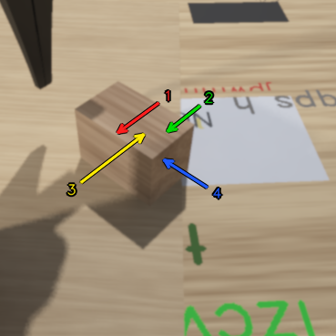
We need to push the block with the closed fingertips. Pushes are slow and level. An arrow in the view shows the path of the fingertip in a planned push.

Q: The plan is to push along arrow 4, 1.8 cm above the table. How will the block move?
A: It slides along with almost no turn.
